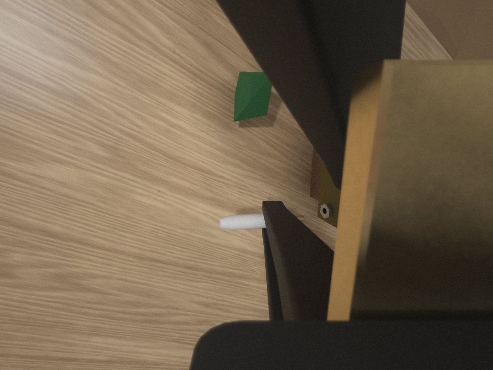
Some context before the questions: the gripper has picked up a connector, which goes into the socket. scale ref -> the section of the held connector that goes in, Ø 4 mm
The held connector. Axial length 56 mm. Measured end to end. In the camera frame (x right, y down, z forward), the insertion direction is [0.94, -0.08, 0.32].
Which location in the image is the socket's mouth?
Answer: (324,211)

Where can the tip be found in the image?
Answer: (303,218)

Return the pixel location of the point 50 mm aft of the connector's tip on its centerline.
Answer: (229,222)

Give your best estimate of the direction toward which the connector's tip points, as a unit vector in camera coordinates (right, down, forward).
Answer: [0.98, -0.03, 0.20]

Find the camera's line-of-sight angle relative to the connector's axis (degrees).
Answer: 65 degrees

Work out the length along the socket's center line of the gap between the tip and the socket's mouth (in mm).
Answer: 16.8 mm

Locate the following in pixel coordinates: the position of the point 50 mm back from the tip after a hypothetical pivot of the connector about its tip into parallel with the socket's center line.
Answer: (231,228)

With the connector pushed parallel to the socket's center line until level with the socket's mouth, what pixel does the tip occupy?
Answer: (324,215)

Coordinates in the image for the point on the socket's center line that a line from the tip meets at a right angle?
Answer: (303,214)

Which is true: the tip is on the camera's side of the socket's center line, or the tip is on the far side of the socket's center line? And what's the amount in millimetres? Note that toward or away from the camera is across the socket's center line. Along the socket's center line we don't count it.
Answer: far side, 1.4 mm

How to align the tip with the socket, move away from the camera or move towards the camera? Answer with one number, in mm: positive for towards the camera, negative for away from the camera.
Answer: 1.4

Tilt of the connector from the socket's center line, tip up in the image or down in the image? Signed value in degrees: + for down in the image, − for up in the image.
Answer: 4

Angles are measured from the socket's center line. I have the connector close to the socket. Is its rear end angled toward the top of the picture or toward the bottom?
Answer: Top

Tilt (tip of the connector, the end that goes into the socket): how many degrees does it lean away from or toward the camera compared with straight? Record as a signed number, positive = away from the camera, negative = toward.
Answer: -6°
